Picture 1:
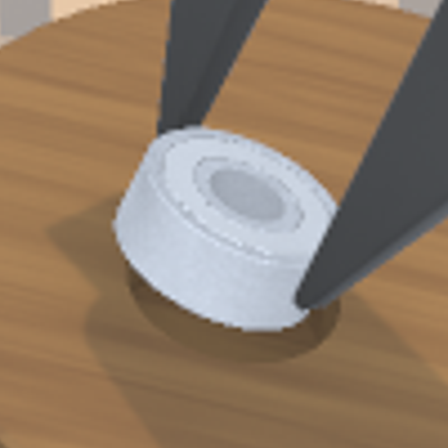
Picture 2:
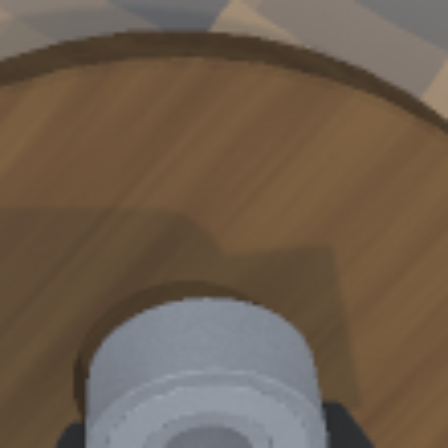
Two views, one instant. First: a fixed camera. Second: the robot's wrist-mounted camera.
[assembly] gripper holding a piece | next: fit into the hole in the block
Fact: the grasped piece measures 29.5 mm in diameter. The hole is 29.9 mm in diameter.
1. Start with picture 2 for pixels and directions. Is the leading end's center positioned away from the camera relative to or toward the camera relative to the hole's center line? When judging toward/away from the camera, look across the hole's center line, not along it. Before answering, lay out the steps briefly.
Picture 2: leading end at (201, 381), hole at (183, 379)
Picture 1: leading end at (214, 258), hole at (233, 287)
Let g be the gap along the axis, d the offset away from picture 2's camera, and s the offset to the right in picture 2
s ≈ 2.3 mm
In picture 2 it looks 0.5 mm out along the axis: 0.59 g + 0.81 d - 0.01 s = 0.5
In picture 1 it looks -3.5 mm across the axis (right is positive): 0.66 d - 0.75 s = -3.5
Solving: g = 4.6 mm, d = -2.7 mm
So: Toward
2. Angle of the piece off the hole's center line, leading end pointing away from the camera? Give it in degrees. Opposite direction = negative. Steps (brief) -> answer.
If it were straight, the piece would be seen about 36° from end-on
It's seen about 50° from end-on
Its tail end leans 50 - 36 = 14° away from the camera, so its leading end points toward the camera
So: -14
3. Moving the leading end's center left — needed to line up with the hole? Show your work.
Leading end at (201, 381), hole at (183, 379)
Gap along the axis ≈ 4.5 mm
Pushed straight in, it lands at (199, 360)
Its miss has a component of 17.4 px right
Scale that way ≈ 7.43 px/mm
Offset = 17.4 / 7.43 = 2.3 mm
So: Yes
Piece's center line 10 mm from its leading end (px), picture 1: (243, 201)
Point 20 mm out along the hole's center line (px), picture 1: (263, 177)
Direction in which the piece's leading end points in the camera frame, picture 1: [-0.37, 0.80, 0.47]
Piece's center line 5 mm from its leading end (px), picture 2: (204, 413)
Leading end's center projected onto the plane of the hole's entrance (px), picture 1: (208, 282)
